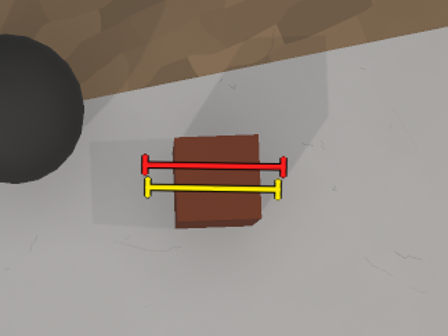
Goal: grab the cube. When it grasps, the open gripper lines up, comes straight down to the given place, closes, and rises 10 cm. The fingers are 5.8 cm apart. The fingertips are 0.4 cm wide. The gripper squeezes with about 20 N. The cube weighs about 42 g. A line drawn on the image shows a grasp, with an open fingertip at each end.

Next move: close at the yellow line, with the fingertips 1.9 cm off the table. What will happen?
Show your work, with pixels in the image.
Open fingertips: (147, 187) and (277, 189)
Way in: clear.
The fingers overlap it by 1.7 cm from their tips.
Width at the pads: 3.5 cm
Once gripped, the pads press on it head-on.
Weight: about 42 g
Center of mass: (214, 183), 0.2 cm horizontally from the middle of where it's gripped
The pads can hold that.
Answer: It's held firmly, and lifts cleanly.
